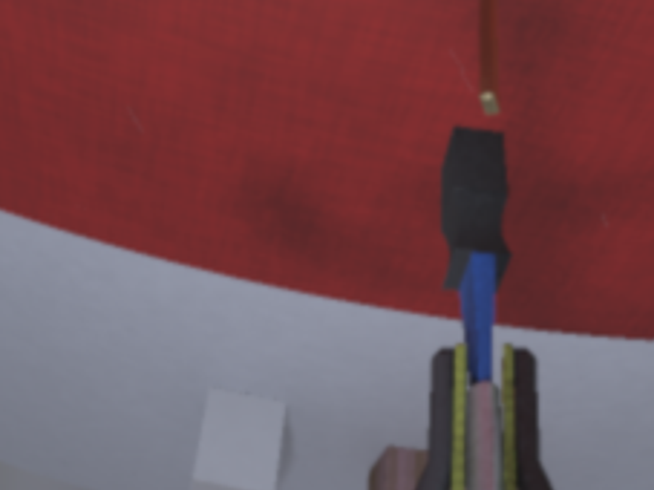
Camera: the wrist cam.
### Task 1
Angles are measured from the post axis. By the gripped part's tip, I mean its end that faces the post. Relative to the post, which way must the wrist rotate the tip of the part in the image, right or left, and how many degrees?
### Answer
Right, 2 degrees

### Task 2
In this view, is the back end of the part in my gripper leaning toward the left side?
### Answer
No

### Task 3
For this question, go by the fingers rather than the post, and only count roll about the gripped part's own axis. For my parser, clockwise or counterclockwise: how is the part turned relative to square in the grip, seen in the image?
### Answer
clockwise

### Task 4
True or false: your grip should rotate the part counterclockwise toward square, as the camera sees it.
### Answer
True

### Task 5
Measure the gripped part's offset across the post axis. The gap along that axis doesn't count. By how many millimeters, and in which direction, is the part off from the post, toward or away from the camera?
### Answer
2.0 mm away from the camera

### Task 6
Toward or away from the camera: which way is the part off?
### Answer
Away from the camera

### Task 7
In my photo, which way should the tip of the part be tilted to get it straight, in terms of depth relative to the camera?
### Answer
Toward the camera

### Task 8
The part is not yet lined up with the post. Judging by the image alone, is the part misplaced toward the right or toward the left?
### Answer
Toward the left

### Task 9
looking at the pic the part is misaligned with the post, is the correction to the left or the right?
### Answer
to the right

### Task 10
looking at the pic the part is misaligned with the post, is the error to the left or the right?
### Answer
to the left

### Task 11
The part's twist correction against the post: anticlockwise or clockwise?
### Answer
The twist correction is anticlockwise.

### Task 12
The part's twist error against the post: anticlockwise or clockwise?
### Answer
The twist error is clockwise.

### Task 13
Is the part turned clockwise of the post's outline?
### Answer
Yes.
